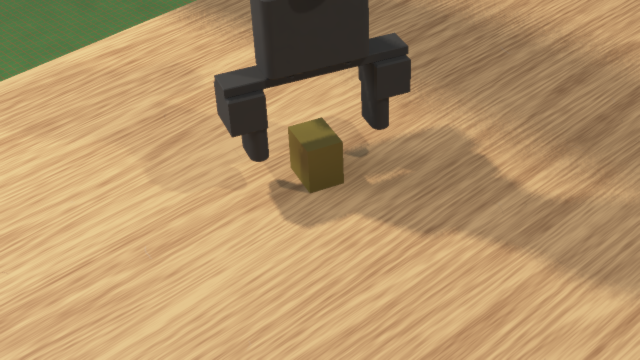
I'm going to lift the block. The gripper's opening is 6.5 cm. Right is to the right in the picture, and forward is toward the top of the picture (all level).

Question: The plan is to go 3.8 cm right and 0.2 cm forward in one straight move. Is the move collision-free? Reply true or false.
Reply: false
